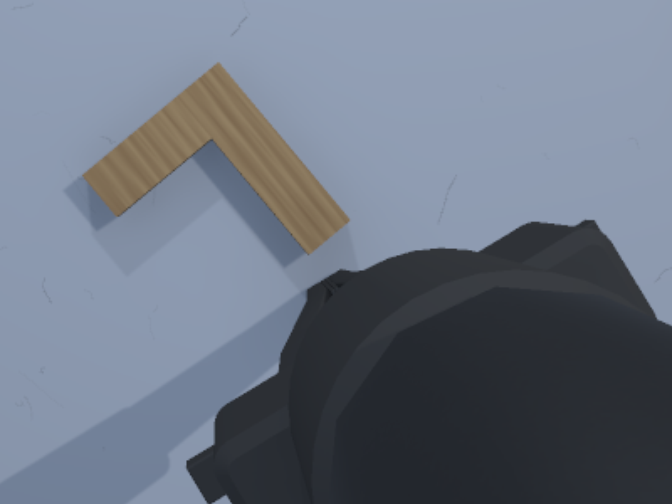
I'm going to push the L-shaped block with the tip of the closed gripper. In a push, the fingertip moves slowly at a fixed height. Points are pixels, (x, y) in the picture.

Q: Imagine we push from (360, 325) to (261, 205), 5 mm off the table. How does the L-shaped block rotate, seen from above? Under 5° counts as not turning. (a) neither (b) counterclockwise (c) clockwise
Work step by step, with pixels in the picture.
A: In the picture, it goes mostly up.
The center of mass is at (219, 158).
The push's line passes through the center of mass.
Pushing up, through the center of mass, slides it with almost no turn.
Answer: a
